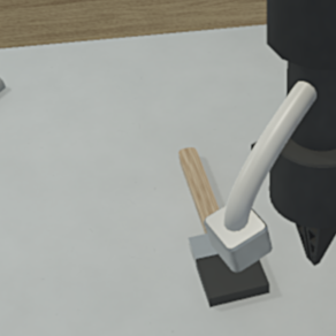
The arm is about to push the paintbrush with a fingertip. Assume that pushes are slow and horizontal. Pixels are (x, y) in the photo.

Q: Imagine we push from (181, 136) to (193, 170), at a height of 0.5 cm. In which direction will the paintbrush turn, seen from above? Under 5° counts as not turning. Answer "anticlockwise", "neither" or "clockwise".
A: neither
